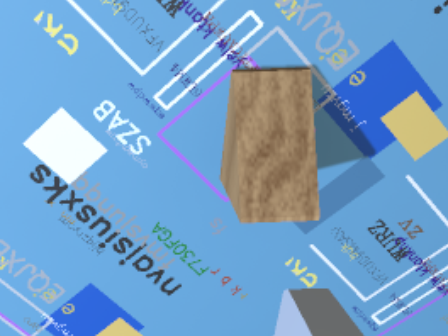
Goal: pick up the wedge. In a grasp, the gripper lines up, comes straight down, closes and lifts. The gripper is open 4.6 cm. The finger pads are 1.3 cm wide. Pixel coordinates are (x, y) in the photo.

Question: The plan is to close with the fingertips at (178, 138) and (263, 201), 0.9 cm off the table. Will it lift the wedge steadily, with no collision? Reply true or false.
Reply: false
